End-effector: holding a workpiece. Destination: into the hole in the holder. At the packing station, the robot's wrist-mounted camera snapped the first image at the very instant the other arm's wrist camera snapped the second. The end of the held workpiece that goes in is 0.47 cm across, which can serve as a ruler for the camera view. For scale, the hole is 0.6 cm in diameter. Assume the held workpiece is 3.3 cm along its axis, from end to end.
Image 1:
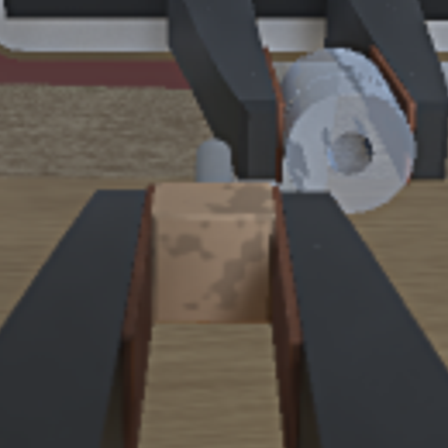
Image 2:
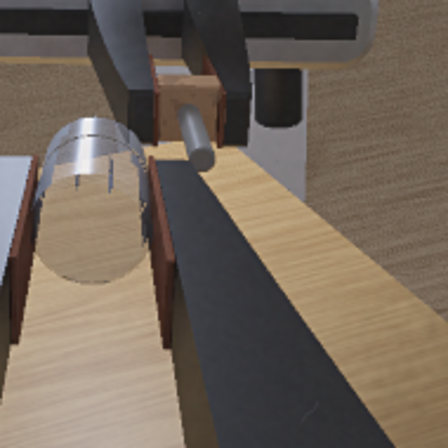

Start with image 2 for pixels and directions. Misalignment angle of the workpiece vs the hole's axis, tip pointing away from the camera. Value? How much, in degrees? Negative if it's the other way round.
0
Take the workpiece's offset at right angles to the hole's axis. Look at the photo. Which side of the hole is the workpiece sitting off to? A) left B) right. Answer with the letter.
B
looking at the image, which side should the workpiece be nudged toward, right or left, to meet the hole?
left
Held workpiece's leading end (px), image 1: [213, 155]
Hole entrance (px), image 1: [350, 154]
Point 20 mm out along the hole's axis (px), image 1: [372, 214]
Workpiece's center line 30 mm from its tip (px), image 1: [212, 256]
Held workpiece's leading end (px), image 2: [202, 160]
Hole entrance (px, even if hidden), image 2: [95, 165]
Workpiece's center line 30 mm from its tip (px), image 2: [186, 106]
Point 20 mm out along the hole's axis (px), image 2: [98, 125]
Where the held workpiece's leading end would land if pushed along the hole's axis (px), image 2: [204, 165]
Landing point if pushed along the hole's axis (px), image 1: [213, 149]
